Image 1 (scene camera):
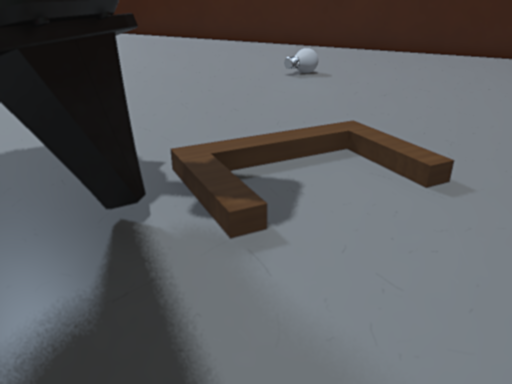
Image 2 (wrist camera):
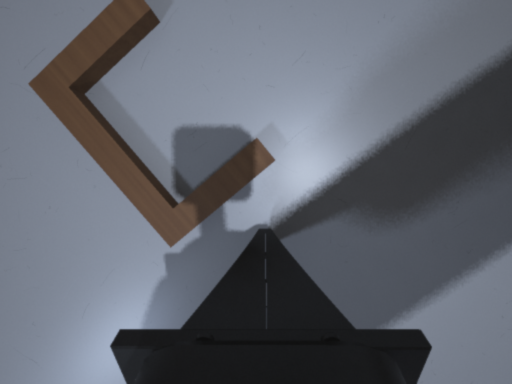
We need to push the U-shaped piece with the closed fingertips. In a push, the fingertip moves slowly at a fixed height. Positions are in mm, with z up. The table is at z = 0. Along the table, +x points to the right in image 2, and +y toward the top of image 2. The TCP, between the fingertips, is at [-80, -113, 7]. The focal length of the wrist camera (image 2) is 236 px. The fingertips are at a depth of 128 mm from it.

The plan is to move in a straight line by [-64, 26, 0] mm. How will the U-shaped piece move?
It slides, and turns clockwise by about 15° (seen from above).

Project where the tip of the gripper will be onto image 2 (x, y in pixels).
[146, 190]

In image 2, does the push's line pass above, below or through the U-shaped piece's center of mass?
Below it

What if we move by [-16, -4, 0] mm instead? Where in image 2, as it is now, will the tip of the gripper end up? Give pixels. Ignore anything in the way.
[235, 245]

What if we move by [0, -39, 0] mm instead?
[264, 307]
